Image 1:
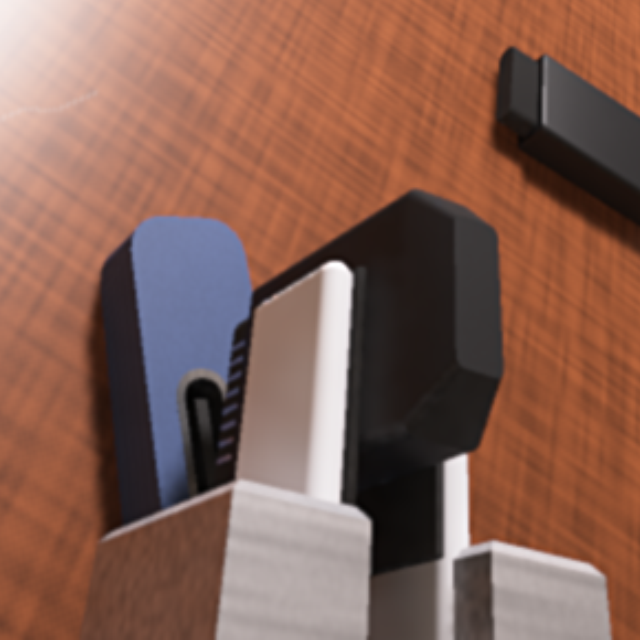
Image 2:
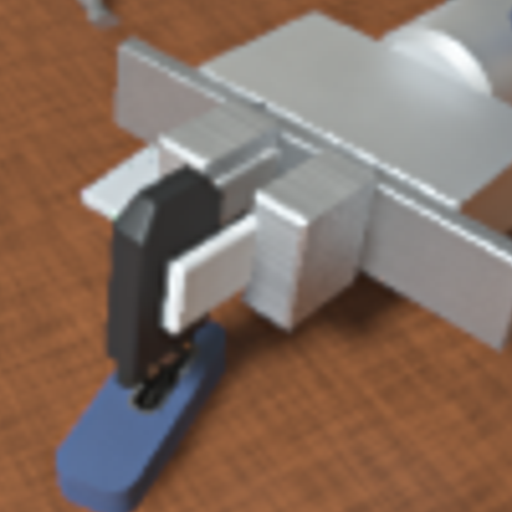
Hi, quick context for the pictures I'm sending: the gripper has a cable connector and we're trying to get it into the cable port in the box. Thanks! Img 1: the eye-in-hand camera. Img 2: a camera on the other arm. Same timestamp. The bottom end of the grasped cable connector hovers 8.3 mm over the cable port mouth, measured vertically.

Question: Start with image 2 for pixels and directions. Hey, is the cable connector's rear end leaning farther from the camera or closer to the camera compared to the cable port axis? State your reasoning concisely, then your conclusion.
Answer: If it were straight, the cable connector would be seen about 41° from end-on
It's seen about 46° from end-on
Its rear end leans 46 - 41 = 5° farther from the camera, so its tip points closer to the camera
Final answer: Farther
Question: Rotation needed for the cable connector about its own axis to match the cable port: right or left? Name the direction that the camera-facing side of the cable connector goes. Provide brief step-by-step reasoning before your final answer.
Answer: Across its tip, its midline runs from (145, 356) to (163, 369)
Matched to the cable port, that would run from (143, 358) to (165, 367)
So it's rolled about 16° left
Final answer: Right
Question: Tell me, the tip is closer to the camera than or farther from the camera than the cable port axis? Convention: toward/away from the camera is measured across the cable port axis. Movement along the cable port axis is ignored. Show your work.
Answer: Image 2: tip at (154, 363), cable port at (164, 374)
Image 1: tip at (242, 410), cable port at (214, 469)
Let g be the gap along the axis, d the offset away from image 2's camera, and s the offset to the right in image 2
s ≈ -2.1 mm
In image 2 it looks 2.7 mm out along the axis: 0.65 g + 0.76 d = 2.7
In image 1 it looks -3.8 mm across the axis (down is positive): 0.99 d + 0.12 s = -3.8
Solving: g = 8.3 mm, d = -3.6 mm
Final answer: Closer
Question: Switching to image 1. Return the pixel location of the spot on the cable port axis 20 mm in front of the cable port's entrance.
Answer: (298, 411)
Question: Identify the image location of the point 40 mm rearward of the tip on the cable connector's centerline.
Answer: (427, 318)
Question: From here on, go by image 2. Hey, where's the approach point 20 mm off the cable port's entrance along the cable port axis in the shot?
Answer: (161, 314)
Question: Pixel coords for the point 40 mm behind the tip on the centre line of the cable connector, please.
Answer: (168, 218)
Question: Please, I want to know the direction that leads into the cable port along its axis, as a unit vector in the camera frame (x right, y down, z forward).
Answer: [0.04, 0.78, 0.63]
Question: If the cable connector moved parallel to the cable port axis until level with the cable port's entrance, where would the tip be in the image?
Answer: (155, 387)
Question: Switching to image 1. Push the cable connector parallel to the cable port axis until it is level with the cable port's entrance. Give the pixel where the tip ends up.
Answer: (209, 434)
